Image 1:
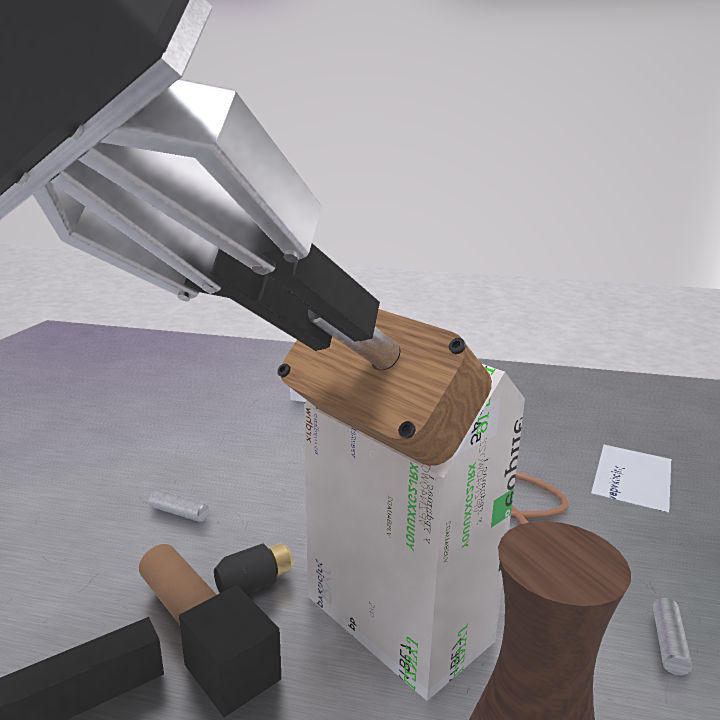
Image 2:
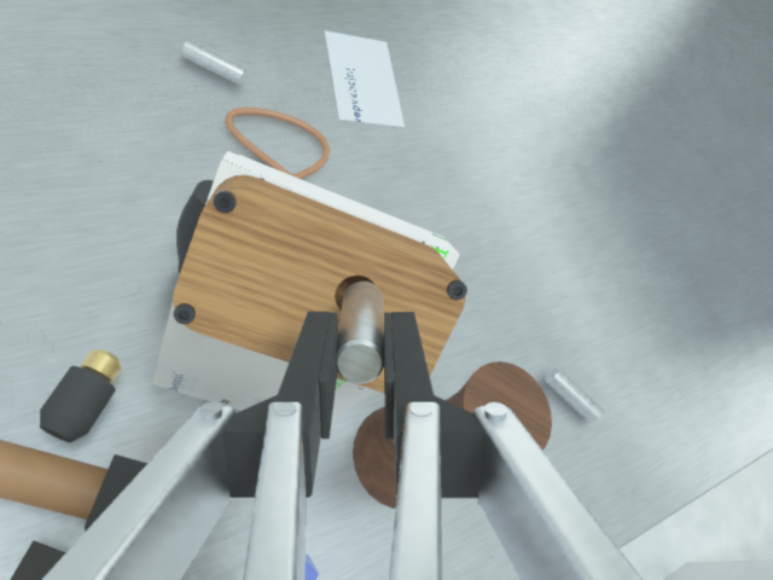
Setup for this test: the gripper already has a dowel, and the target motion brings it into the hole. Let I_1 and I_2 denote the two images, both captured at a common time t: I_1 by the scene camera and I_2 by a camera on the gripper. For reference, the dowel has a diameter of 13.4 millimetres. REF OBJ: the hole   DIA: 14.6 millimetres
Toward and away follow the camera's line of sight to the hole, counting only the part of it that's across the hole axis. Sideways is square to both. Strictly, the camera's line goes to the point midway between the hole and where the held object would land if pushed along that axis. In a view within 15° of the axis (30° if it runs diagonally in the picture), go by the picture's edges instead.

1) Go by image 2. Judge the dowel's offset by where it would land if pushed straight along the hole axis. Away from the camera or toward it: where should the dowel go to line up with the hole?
Toward it
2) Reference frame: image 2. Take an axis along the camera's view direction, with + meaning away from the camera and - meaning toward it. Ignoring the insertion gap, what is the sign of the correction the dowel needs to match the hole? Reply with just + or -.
-
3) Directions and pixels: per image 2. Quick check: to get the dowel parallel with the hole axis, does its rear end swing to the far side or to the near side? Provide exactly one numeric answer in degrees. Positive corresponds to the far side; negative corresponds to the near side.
0
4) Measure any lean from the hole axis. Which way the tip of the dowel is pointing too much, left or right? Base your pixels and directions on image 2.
It points too much to the right.
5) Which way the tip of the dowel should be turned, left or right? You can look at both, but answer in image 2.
It should be turned to the left.
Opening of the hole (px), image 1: (385, 355)
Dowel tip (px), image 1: (388, 356)
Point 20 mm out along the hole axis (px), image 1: (361, 331)
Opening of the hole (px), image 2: (356, 295)
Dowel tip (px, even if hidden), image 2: (363, 299)
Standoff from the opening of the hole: 1.0 mm
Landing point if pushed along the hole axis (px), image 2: (363, 298)
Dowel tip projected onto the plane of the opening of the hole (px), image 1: (389, 357)
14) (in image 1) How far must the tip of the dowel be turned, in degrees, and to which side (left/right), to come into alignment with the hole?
7 degrees, left
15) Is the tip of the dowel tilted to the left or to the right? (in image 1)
The tip is tilted to the right.
